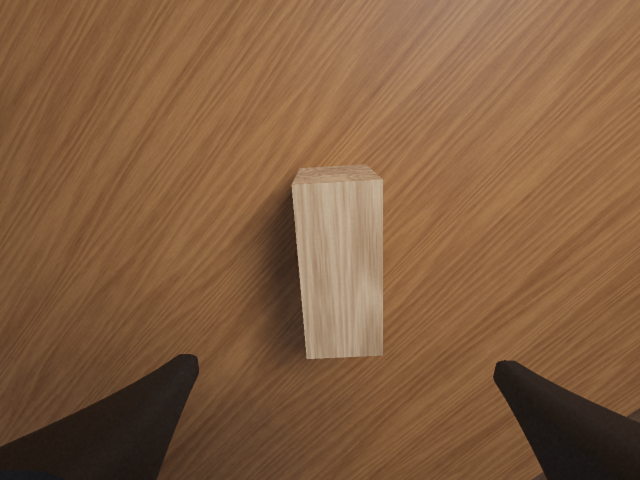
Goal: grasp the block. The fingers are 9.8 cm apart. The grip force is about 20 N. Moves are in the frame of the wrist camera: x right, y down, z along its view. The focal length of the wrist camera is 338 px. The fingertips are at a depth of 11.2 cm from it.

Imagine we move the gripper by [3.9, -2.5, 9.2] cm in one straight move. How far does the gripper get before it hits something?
About 8.1 cm
